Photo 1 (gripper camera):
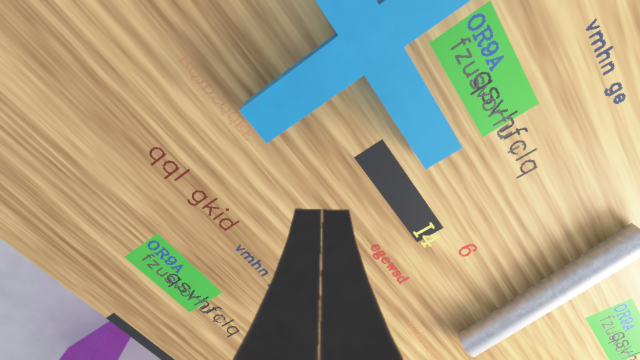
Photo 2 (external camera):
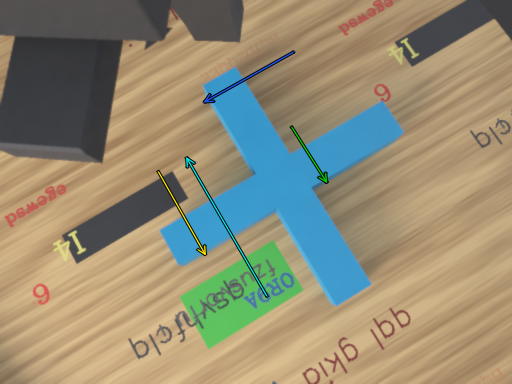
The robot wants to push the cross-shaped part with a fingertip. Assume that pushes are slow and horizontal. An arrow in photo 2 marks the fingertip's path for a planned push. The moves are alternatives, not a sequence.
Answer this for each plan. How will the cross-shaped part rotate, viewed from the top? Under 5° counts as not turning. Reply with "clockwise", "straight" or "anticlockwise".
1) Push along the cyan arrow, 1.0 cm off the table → clockwise
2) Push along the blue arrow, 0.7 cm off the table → anticlockwise
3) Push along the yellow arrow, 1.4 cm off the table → anticlockwise
